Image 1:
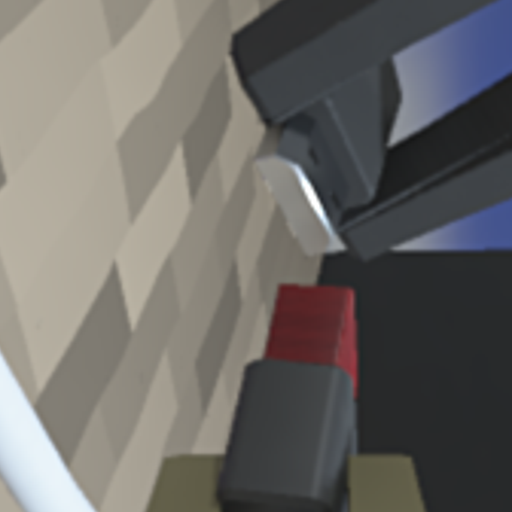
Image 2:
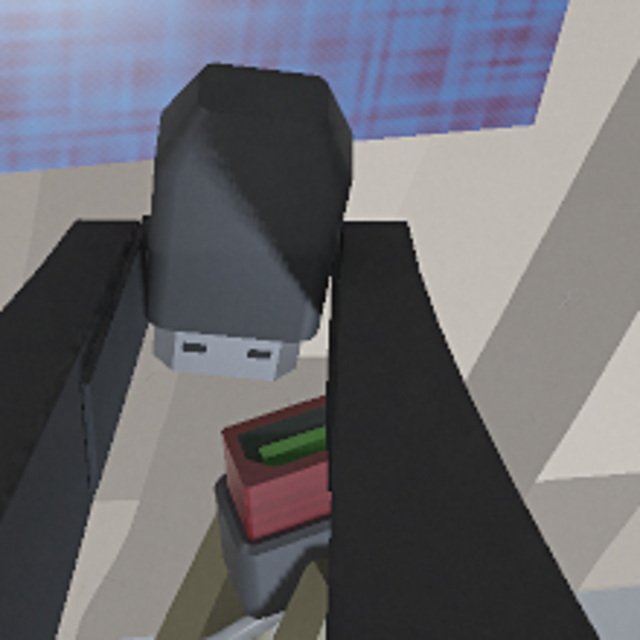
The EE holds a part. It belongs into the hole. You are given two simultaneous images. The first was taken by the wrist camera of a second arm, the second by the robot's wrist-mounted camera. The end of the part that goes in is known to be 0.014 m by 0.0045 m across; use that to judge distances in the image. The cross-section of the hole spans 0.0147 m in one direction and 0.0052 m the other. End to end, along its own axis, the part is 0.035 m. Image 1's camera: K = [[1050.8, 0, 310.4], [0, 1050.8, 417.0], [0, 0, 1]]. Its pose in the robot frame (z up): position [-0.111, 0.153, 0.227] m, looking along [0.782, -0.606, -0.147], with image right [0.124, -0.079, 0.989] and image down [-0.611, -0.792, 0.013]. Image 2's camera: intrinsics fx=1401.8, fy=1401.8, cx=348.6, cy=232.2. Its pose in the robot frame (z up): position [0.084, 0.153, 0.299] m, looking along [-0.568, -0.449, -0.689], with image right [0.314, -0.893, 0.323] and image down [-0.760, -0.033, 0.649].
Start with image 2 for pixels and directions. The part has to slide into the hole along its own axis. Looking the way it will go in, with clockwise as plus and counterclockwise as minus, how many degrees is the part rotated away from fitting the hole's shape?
+22°
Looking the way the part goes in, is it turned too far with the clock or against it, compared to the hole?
With it
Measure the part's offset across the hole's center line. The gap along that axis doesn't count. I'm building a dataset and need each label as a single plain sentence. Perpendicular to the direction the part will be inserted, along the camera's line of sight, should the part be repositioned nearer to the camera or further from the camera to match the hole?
It should be repositioned nearer to the camera.
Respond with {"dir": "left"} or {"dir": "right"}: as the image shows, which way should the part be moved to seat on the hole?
{"dir": "right"}
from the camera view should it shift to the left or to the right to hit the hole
to the right
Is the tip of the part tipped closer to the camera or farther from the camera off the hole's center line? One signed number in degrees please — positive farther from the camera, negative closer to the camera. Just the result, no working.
1
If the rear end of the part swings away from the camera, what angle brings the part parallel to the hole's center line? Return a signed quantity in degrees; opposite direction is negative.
1
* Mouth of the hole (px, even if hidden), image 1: [319, 335]
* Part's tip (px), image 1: [298, 207]
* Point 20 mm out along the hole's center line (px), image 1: [345, 199]
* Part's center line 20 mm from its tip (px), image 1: [336, 102]
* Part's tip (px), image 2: [224, 358]
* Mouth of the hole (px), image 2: [311, 432]
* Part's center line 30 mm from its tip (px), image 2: [257, 140]
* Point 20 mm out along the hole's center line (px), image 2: [307, 309]
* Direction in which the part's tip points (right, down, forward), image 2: [-0.15, 0.66, 0.73]
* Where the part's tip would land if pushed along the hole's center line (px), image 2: [231, 426]
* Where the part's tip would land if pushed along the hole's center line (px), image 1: [280, 289]
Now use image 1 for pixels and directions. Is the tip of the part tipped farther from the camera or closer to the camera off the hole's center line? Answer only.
Closer
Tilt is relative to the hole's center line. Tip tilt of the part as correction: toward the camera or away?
As correction, the tip should be tilted 7° away from the camera.
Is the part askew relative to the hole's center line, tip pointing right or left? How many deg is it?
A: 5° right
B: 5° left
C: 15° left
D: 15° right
B
